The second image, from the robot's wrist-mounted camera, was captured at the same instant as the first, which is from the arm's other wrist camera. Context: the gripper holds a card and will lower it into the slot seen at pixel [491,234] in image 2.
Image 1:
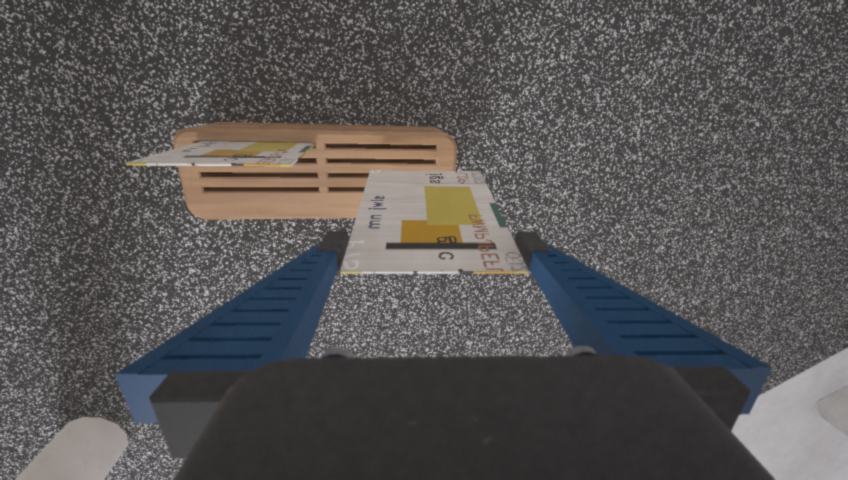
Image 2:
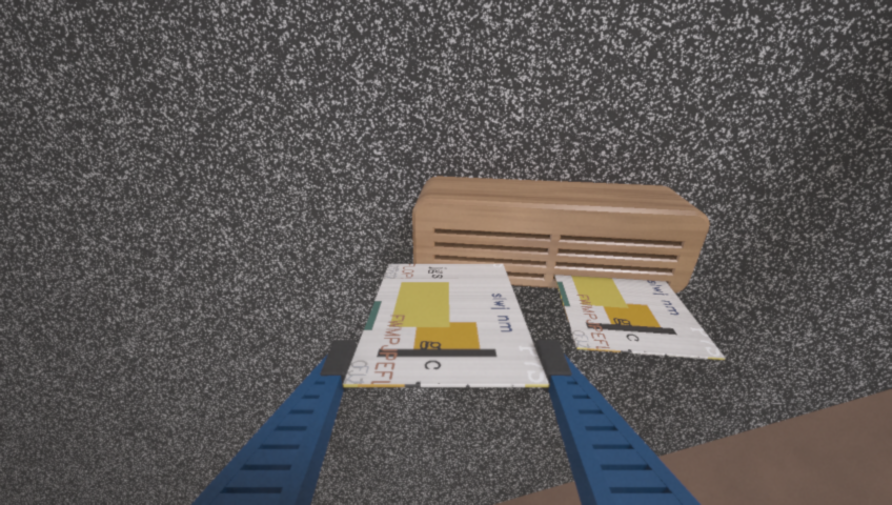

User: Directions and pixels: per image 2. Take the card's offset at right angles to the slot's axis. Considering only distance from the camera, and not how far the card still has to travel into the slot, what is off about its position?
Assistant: It is too far from the camera
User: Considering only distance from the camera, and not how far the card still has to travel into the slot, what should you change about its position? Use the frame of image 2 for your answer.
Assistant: Move it closer to the camera
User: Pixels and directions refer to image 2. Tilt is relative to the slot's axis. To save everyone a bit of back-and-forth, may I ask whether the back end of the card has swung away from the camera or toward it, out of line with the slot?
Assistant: Toward
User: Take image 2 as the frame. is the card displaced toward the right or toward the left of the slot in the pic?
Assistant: toward the left
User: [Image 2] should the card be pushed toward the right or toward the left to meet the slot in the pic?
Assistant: toward the right
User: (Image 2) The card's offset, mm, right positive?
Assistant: -20.5 mm
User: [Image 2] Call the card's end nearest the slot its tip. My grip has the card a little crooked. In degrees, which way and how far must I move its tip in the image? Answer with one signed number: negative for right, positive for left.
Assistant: -4.8°
